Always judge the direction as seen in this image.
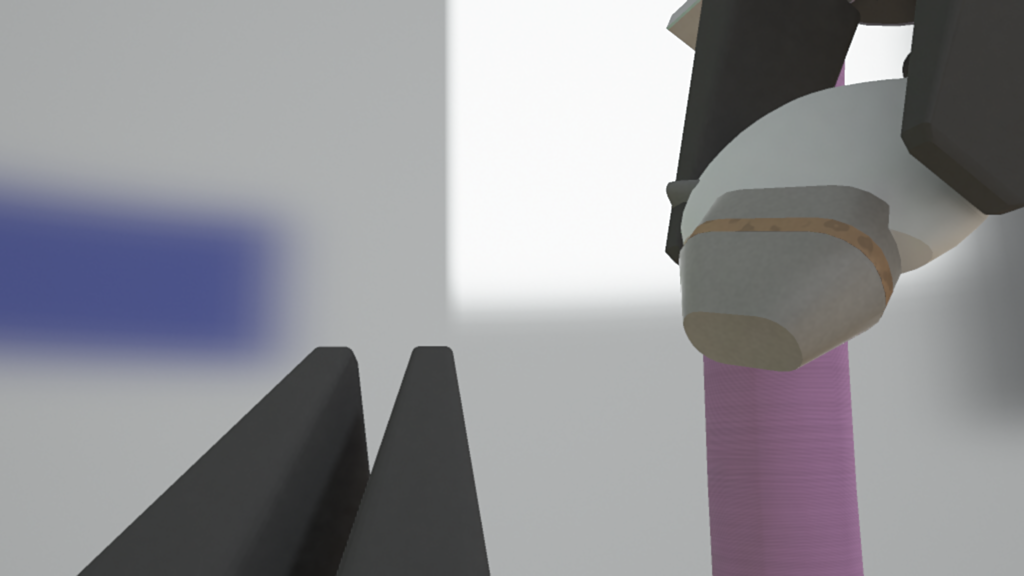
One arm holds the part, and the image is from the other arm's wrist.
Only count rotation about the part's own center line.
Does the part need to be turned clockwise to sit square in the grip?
no

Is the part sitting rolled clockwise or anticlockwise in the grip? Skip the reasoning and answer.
clockwise
